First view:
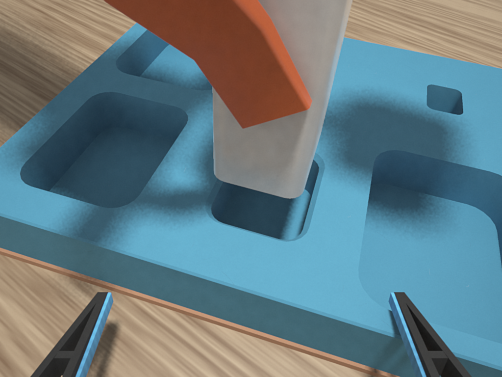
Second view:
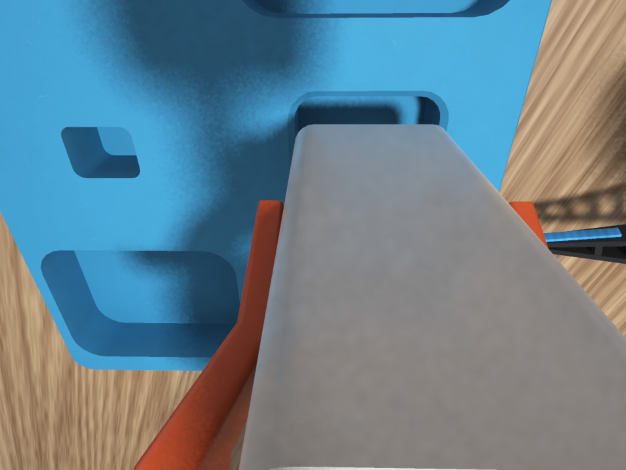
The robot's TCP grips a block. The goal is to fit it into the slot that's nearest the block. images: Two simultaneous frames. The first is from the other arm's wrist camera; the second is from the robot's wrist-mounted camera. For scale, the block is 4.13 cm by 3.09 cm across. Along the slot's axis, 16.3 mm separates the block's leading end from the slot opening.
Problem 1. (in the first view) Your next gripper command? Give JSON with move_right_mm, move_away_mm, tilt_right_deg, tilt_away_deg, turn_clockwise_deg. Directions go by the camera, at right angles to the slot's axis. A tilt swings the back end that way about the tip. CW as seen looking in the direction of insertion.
{"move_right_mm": 0.8, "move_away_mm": -0.8, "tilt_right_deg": 0, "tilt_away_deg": 0, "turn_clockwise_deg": 0}

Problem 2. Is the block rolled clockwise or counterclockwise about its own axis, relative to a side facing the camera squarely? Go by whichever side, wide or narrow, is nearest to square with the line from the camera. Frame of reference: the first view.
Clockwise

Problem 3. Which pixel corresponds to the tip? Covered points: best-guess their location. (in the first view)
(270, 150)

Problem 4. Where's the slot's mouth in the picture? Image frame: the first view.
(268, 183)

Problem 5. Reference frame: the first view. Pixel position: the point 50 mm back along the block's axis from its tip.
(287, 12)

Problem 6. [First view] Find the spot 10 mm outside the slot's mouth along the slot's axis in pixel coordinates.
(270, 164)

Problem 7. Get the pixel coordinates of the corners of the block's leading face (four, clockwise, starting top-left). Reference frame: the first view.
(248, 109), (320, 126), (298, 201), (212, 178)

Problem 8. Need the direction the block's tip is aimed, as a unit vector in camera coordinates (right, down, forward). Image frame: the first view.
[-0.06, 0.67, 0.74]

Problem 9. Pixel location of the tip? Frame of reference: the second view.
(368, 177)

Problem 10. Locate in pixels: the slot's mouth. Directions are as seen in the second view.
(365, 153)

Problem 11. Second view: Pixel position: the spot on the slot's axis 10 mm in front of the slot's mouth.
(368, 165)

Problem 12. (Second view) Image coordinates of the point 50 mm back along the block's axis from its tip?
(397, 292)

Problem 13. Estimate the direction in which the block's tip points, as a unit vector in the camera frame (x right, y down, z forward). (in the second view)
[0.02, -0.53, 0.85]

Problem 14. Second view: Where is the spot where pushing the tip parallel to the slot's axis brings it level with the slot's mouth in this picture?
(363, 156)

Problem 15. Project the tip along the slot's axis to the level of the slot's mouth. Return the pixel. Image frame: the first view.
(266, 181)

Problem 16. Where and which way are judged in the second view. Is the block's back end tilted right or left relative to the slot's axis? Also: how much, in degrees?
0 degrees

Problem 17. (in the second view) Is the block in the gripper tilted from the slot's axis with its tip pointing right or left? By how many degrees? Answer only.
0 degrees
